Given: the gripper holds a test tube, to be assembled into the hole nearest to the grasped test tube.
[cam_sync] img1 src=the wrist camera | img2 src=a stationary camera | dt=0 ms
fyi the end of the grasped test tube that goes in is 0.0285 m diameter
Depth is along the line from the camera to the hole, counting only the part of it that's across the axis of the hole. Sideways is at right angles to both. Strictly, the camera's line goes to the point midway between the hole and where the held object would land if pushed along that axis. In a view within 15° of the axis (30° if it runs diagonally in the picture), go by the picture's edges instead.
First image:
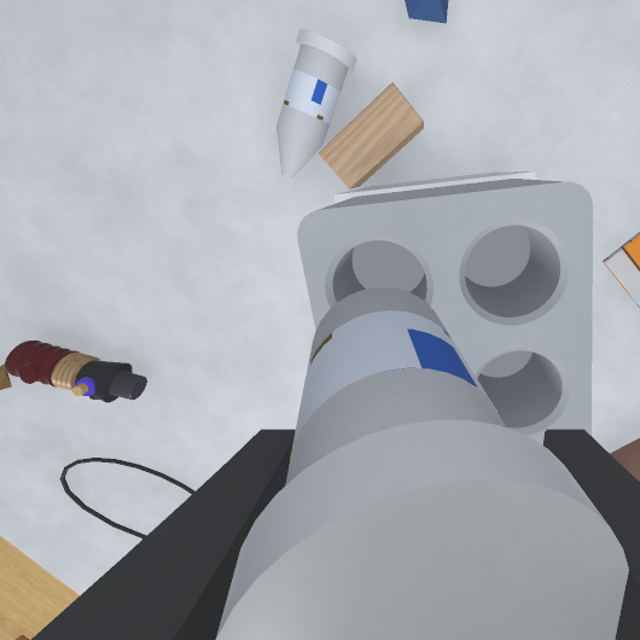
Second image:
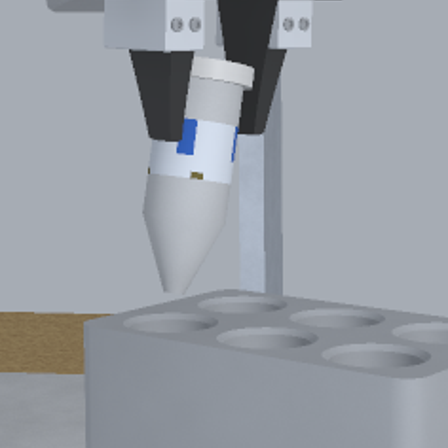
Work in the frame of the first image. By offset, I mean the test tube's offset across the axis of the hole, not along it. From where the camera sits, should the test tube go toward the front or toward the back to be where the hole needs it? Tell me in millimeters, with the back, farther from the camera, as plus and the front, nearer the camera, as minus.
-2.6 mm

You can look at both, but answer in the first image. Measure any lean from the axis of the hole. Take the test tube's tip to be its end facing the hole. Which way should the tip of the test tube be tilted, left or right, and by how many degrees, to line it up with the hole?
Right, 11 degrees

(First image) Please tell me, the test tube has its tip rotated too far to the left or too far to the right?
Too far to the left.
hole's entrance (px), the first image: [379, 288]
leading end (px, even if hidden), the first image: [372, 308]
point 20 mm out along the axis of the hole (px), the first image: [370, 312]
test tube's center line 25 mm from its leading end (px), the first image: [380, 349]
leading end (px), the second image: [173, 292]
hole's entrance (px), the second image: [170, 322]
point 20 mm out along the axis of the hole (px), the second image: [170, 265]
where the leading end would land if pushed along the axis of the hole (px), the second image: [174, 323]
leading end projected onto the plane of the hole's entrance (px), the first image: [377, 296]

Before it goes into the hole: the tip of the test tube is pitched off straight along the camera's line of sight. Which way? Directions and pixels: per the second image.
Toward the lens

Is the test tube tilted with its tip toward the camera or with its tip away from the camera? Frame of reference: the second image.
It's tilted 7° with its tip toward the camera.

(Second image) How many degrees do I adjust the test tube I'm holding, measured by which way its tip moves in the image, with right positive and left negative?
8°
